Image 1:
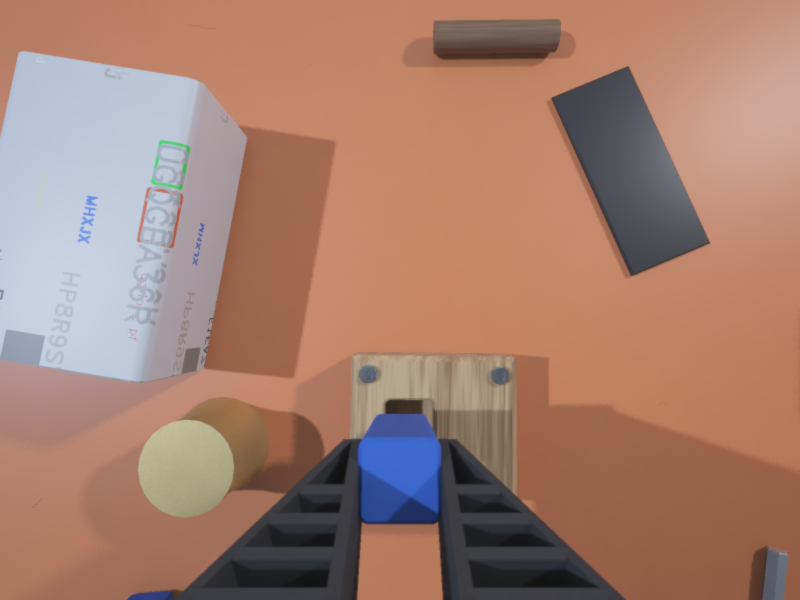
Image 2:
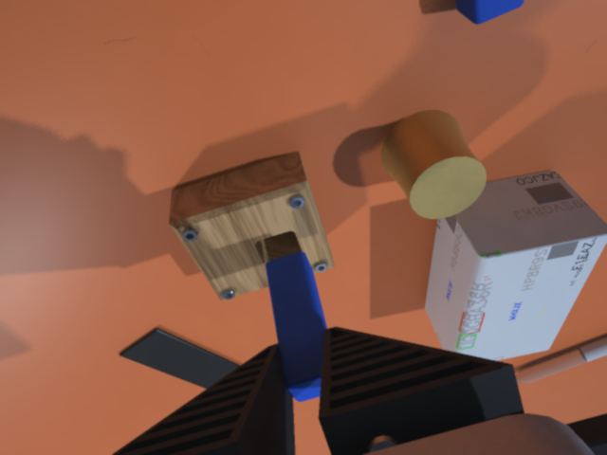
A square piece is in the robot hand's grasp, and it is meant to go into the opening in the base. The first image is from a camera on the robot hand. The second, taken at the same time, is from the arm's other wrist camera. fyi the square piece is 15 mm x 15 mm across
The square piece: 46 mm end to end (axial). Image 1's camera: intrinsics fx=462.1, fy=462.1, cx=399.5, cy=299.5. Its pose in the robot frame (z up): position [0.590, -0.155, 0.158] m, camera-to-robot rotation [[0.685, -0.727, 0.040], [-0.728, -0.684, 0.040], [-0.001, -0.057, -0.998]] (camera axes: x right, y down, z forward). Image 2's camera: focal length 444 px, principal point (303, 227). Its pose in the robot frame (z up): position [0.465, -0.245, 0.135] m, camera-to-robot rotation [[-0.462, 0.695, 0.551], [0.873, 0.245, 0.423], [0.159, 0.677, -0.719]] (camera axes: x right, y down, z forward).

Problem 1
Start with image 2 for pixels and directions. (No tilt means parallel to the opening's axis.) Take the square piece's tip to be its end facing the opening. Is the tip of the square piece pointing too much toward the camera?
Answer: Yes
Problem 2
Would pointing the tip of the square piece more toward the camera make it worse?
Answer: Yes
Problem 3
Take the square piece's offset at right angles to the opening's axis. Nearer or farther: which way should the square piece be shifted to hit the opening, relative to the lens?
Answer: Farther
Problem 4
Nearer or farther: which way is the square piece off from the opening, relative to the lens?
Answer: Nearer
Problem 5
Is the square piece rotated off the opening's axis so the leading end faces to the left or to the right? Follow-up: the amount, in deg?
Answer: 1° left
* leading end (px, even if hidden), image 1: (400, 441)
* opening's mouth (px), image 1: (409, 425)
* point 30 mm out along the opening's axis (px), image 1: (411, 453)
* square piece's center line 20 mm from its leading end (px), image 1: (400, 454)
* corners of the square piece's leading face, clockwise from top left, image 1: (376, 416), (425, 416), (425, 467), (376, 466)
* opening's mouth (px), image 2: (280, 250)
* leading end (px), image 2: (289, 266)
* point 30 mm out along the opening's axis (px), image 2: (291, 313)
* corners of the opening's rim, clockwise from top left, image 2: (254, 242), (293, 230), (304, 256), (267, 267)
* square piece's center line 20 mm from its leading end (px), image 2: (299, 314)
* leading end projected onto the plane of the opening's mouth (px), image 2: (285, 244)
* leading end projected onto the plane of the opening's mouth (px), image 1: (400, 432)
